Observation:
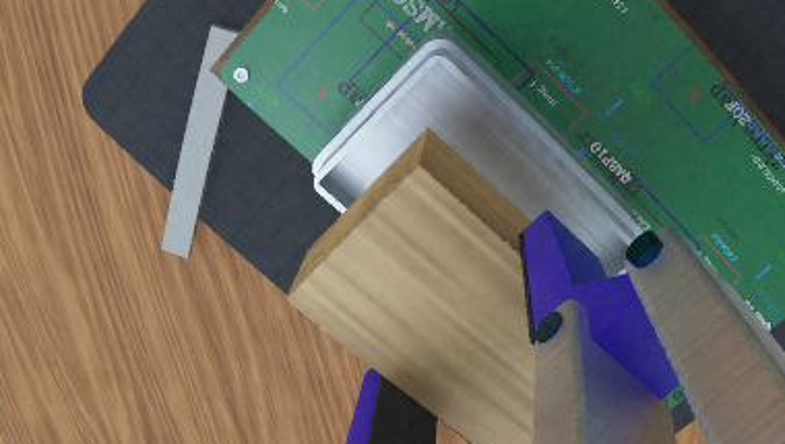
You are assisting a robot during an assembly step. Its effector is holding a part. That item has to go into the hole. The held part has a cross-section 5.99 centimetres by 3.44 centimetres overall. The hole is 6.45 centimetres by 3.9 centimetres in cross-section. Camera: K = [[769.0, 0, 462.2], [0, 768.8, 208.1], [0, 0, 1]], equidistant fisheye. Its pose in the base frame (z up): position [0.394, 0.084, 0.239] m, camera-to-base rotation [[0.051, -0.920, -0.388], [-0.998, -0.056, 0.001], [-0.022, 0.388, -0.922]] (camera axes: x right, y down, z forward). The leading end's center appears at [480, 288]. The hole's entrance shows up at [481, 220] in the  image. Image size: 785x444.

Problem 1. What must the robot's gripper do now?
Move the part 4 mm nearer to the camera. Then push it straight in.
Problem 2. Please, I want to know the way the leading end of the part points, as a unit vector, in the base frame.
[0.00, 0.00, -1.00]
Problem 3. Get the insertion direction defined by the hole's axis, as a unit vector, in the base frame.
[0.00, 0.00, -1.00]
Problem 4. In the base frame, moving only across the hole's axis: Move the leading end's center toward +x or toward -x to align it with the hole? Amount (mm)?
4 mm +x
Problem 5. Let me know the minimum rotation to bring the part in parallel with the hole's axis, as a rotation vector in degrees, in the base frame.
[0, 0, 0]
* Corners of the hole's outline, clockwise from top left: [437, 59], [639, 255], [517, 356], [317, 183]
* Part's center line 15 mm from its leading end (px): [479, 328]
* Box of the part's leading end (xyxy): [309, 126, 643, 420]
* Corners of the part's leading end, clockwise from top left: [427, 126], [643, 324], [523, 420], [309, 248]
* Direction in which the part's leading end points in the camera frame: [0.02, -0.39, 0.92]
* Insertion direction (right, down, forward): [0.02, -0.39, 0.92]
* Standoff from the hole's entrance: 25 mm
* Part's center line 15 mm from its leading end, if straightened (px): [480, 328]
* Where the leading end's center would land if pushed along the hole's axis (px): [480, 235]
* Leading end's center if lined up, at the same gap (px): [481, 272]
